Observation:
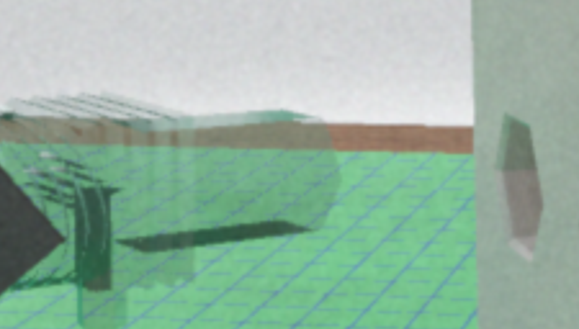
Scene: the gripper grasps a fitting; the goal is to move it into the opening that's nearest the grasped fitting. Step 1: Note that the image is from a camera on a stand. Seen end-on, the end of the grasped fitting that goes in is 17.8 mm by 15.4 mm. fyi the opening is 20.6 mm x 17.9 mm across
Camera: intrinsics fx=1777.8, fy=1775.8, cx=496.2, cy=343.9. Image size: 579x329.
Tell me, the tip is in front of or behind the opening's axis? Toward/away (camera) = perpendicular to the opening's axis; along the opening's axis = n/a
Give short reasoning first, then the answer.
Tip at (306, 169), opening at (517, 186)
Gap along the axis ≈ 30.5 mm
Pushed straight in, it lands at (519, 151)
Its miss has a component of 4.9 px toward the viewer
Scale that way ≈ 2.14 px/mm
Offset = 4.9 / 2.14 = 2.3 mm
Final answer: in front
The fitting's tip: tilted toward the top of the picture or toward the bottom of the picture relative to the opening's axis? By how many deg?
up, 1 degree
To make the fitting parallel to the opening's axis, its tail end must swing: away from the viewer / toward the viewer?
away
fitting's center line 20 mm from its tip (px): (178, 182)
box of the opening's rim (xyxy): [497, 119, 539, 253]
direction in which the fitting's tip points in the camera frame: [0.75, -0.15, 0.64]
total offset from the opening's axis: 5.4 mm
